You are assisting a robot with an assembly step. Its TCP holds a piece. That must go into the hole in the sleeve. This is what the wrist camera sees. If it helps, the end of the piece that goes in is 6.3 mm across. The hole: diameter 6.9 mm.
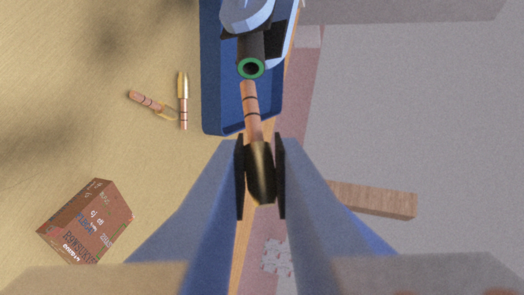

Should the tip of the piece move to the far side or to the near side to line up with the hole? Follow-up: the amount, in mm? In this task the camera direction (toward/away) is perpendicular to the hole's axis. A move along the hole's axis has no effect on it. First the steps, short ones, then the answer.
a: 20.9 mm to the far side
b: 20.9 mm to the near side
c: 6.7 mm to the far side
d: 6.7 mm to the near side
Tip at (247, 82), hole at (250, 68)
Gap along the axis ≈ 0.8 mm
Pushed straight in, it lands at (247, 80)
Its miss has a component of 12.3 px to the far side
Scale that way ≈ 1.84 px/mm
Offset = 12.3 / 1.84 = 6.7 mm
Answer: d
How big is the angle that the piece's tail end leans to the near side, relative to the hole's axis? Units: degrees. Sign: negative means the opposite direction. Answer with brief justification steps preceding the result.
If it were straight, the piece would be seen about 44° from end-on
It's seen about 55° from end-on
Its tail end leans 55 - 44 = 11° to the far side, so its tip points to the near side
Answer: -11
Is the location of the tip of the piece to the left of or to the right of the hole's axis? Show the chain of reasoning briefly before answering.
Tip at (247, 82), hole at (250, 68)
Gap along the axis ≈ 0.8 mm
Pushed straight in, it lands at (247, 80)
Its miss has a component of 4.0 px left
Scale that way ≈ 2.4 px/mm
Offset = 4.0 / 2.4 = 1.7 mm
Answer: Left
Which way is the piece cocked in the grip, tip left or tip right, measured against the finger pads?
Left
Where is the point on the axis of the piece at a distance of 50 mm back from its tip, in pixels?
(264, 198)
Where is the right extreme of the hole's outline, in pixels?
(259, 68)
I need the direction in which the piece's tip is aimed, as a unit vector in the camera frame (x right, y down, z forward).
[-0.14, -0.92, 0.36]
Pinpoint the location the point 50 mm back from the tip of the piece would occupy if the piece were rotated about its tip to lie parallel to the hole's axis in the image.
(248, 190)
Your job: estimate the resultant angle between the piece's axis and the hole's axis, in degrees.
13°
